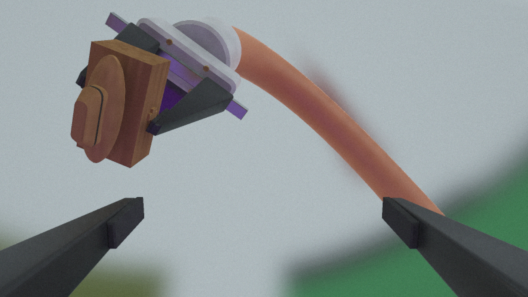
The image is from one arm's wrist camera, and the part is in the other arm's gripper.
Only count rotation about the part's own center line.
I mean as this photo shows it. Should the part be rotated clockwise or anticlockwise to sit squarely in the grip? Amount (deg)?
16.9° clockwise

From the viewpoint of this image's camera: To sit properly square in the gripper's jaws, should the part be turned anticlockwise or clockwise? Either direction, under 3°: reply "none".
clockwise

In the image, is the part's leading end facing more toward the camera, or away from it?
toward

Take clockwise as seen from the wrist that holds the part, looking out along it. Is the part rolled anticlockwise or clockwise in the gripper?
clockwise
